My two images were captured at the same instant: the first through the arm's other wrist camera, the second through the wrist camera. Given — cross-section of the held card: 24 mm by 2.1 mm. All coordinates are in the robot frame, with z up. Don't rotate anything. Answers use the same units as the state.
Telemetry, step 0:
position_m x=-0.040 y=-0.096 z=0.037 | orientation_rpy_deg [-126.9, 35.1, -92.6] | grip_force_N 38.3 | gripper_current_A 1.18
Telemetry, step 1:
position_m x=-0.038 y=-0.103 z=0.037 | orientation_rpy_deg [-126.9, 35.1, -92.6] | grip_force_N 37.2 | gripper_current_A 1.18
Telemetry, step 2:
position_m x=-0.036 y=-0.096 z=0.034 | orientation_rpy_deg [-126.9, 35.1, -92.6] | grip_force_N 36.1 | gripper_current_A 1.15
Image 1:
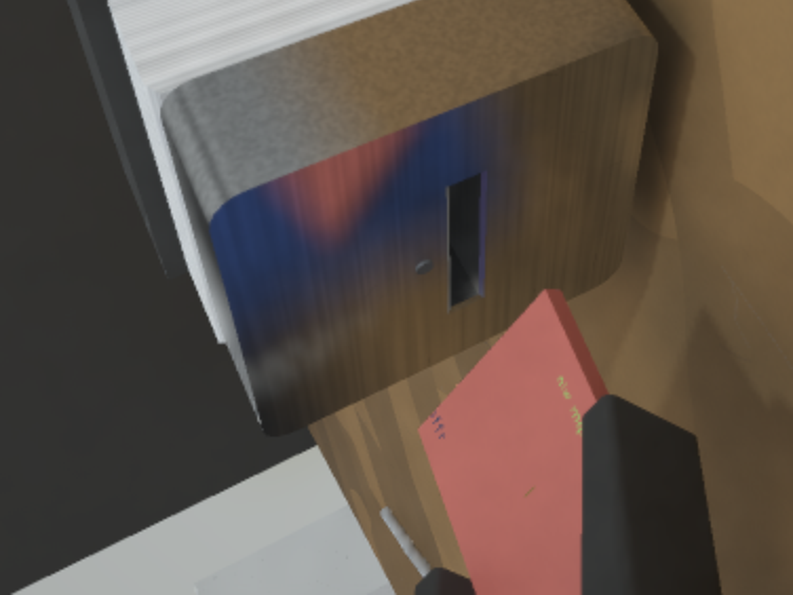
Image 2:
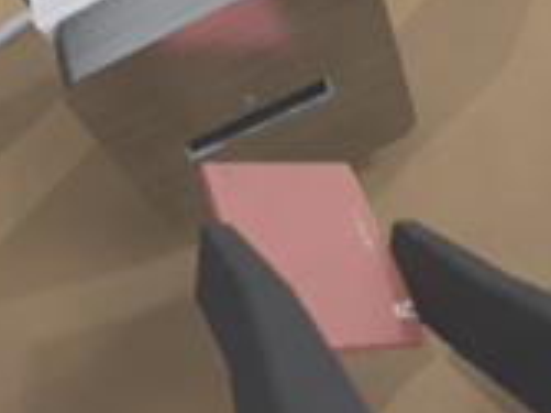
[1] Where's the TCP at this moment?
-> x=-0.036 y=-0.096 z=0.034
